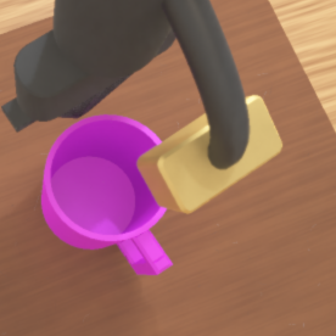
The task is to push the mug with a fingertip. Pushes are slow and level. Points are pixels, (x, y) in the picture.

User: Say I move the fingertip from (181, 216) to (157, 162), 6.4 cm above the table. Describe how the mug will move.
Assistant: It slides, and turns counterclockwise by about 30° (seen from above).
